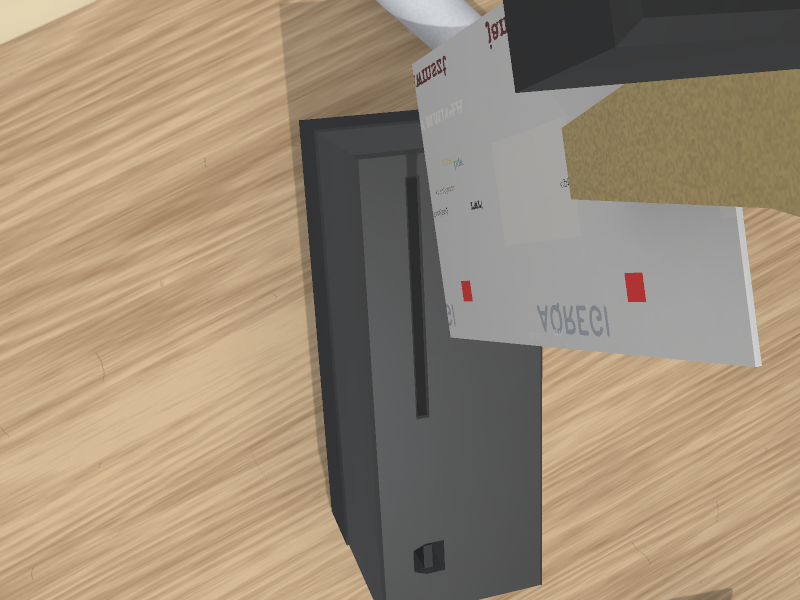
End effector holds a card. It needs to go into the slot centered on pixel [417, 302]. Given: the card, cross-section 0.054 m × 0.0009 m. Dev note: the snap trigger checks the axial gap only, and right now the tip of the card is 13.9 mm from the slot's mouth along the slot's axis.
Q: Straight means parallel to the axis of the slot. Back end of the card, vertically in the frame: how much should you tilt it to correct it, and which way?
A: 17°, down

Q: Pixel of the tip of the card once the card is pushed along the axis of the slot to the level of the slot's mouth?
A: [411, 188]

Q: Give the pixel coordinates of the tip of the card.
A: [433, 201]

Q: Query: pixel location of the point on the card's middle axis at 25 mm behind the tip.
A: [487, 187]

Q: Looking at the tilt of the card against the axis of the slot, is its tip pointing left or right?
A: left

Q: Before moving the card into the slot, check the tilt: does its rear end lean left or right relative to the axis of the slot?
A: right

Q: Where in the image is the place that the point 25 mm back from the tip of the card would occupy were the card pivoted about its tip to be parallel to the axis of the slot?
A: [480, 231]

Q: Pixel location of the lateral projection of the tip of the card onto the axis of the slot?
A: [438, 323]

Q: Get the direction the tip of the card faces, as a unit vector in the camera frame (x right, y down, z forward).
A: [-0.34, 0.00, 0.94]

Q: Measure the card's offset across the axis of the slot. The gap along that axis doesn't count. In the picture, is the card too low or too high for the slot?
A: It's too high in the picture.

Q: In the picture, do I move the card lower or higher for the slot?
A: Move it lower in the picture.
